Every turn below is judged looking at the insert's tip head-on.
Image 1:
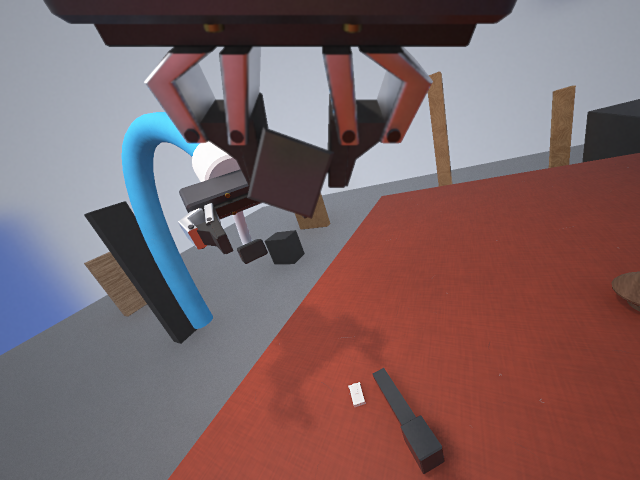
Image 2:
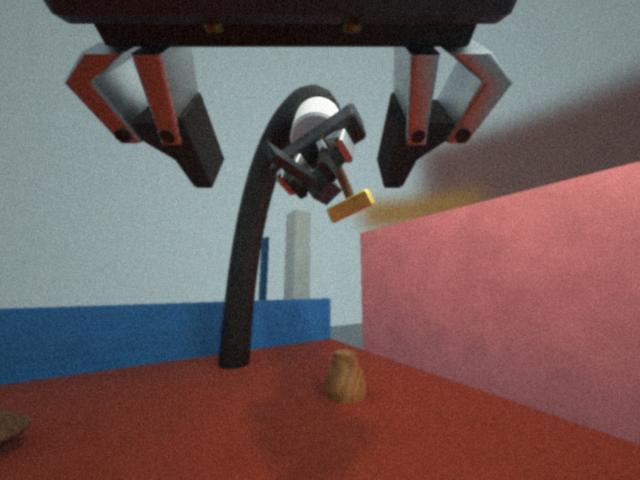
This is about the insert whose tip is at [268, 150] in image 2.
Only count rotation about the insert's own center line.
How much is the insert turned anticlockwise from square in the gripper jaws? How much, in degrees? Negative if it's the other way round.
+19
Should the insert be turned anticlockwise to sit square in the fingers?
No
